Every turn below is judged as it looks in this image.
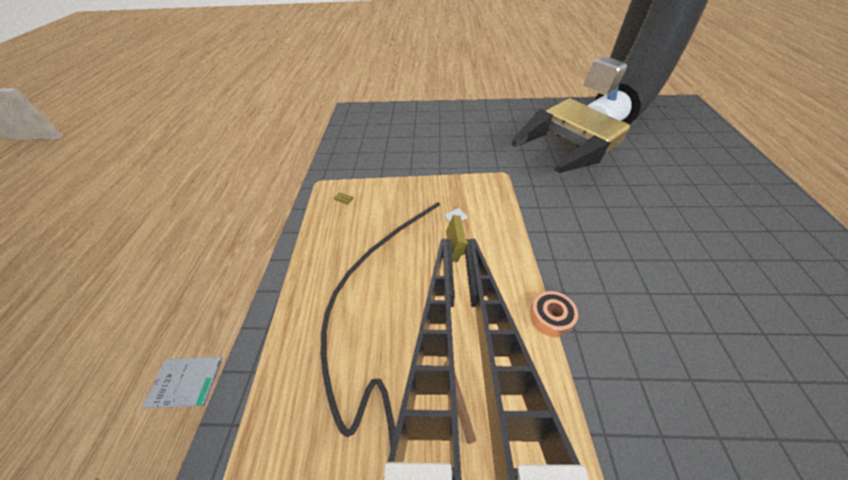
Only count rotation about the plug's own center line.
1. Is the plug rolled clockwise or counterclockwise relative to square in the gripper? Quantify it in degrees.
Clockwise, 17 deg
